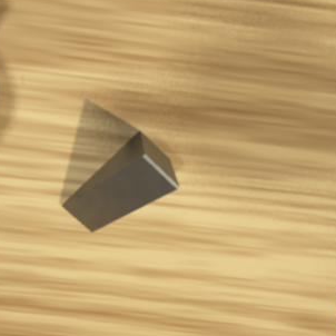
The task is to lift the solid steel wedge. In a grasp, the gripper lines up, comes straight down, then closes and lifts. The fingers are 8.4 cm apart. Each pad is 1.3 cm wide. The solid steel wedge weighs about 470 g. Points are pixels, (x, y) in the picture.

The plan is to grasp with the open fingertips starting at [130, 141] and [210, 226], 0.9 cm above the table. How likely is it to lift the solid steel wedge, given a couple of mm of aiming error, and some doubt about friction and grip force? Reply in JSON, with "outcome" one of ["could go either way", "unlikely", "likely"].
{"outcome": "could go either way"}
